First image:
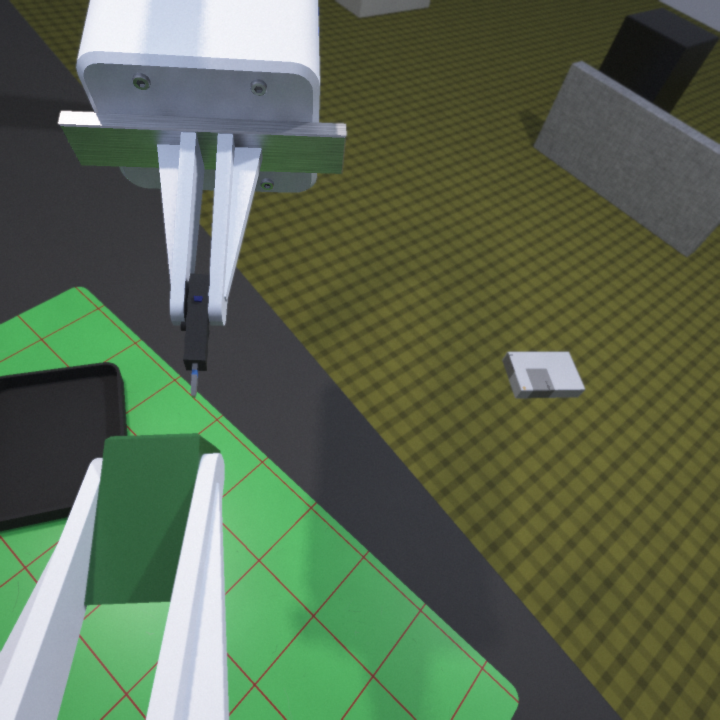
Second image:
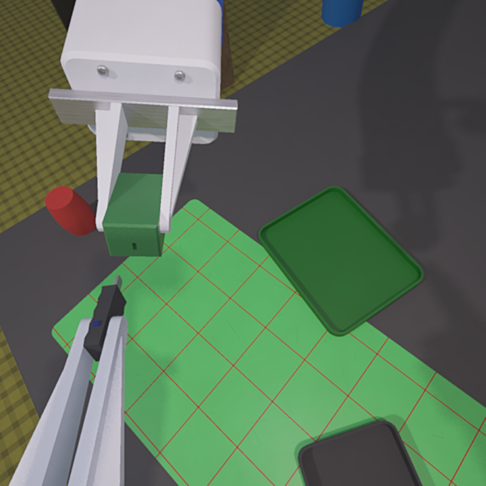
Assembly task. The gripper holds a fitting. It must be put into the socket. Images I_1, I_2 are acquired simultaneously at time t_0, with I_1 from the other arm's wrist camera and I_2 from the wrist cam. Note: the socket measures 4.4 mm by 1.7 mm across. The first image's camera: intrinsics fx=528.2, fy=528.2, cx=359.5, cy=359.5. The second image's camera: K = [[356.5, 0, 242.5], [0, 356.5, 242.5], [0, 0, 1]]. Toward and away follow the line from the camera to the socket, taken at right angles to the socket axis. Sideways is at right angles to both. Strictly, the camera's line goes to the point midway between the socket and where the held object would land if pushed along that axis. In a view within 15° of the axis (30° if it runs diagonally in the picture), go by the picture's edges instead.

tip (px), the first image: (193,396)
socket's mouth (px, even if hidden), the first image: (168,443)
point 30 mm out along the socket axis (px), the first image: (177,336)
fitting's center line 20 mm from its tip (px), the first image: (197,328)
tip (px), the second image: (119,277)
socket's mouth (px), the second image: (134,246)
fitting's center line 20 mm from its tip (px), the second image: (107,317)
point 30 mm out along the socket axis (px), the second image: (121,304)
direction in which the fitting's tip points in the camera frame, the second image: [-0.04, -0.67, 0.74]
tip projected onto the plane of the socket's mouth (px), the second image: (125,252)
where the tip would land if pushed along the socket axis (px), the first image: (189,446)

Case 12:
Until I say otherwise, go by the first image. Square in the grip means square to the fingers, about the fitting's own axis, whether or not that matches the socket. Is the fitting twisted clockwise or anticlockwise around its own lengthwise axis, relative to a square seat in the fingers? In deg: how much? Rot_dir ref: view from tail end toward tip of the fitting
Unclear from this view: somewhere between 8° clockwise and 23° anticlockwise. I'd look again from closer, or from another side.

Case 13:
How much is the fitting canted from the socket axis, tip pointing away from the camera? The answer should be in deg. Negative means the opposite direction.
3

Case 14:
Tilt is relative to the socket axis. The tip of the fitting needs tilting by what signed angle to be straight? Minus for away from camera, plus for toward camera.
+3°

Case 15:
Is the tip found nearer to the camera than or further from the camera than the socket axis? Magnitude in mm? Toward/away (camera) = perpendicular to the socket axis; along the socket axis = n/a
2.5 mm further

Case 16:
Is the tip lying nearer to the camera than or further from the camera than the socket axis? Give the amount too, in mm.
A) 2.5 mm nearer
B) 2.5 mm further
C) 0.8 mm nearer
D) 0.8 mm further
B

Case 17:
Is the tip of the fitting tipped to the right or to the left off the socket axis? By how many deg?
0°

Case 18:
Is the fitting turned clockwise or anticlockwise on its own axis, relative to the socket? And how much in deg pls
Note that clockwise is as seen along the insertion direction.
Unclear from this view: somewhere between 2° anticlockwise and 33° anticlockwise. A closer look or another angle would help.
